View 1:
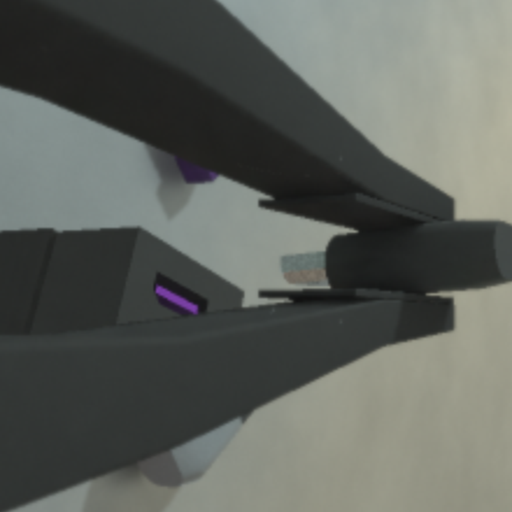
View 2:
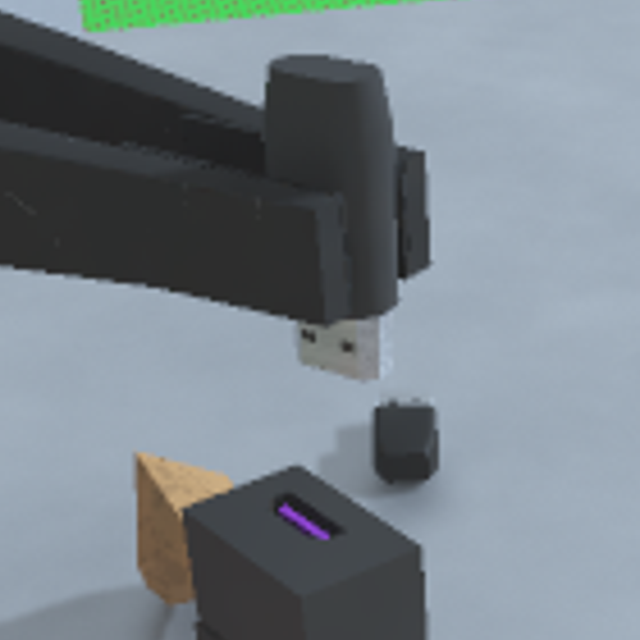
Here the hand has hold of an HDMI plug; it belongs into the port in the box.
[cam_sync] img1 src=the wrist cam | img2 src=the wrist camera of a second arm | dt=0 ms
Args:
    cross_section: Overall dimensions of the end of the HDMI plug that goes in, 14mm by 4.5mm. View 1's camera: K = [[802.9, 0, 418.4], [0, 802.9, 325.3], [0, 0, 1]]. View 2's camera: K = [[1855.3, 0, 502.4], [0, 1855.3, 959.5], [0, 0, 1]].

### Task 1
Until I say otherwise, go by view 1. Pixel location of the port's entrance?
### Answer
[181, 299]
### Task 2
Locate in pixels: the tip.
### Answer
[302, 272]
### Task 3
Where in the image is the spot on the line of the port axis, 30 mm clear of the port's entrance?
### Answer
[330, 297]
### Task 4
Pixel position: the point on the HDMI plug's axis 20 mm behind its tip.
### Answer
[408, 261]
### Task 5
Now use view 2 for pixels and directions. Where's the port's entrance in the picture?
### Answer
[302, 516]
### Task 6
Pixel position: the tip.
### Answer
[340, 367]
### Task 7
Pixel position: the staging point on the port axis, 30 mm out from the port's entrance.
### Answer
[280, 309]
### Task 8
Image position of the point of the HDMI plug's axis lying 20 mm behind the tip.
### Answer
[332, 212]
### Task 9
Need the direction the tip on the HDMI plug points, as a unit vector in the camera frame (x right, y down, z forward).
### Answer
[-0.01, 0.77, 0.64]
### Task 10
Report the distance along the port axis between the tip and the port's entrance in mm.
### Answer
21 mm
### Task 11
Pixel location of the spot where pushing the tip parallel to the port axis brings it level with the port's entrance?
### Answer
[352, 512]
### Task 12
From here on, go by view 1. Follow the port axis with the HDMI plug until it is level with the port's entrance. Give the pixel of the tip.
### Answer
[200, 275]
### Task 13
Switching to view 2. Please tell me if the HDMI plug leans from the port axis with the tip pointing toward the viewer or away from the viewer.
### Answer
Toward
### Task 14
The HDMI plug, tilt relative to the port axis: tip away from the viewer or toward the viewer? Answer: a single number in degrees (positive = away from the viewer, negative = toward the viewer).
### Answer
-3
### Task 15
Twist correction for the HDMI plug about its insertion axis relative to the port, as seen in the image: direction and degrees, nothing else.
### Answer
clockwise 18°
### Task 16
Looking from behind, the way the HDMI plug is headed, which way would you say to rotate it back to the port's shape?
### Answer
Clockwise.
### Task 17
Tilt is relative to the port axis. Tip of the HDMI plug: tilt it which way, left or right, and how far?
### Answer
2° to the right
